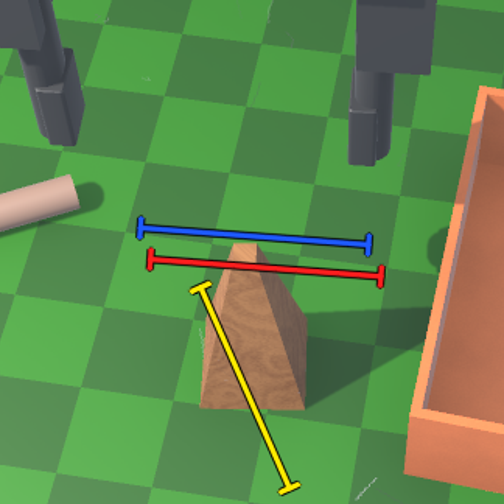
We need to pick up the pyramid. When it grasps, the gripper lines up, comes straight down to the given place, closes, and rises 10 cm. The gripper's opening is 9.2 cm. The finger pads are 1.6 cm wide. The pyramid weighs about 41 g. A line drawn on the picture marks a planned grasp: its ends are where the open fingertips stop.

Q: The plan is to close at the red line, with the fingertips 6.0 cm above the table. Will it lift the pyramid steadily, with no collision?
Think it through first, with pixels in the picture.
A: Open fingertips: (150, 259) and (380, 276)
Way in: clear.
The fingers overlap it by 2.7 cm from their tips.
Width at the pads: 1.9 cm
Once gripped, the pads press on it about 10° from head-on.
Weight: about 41 g
Center of mass: (251, 332), 0.7 cm horizontally from the middle of where it's gripped
The pads can hold that.
Answer: Yes.
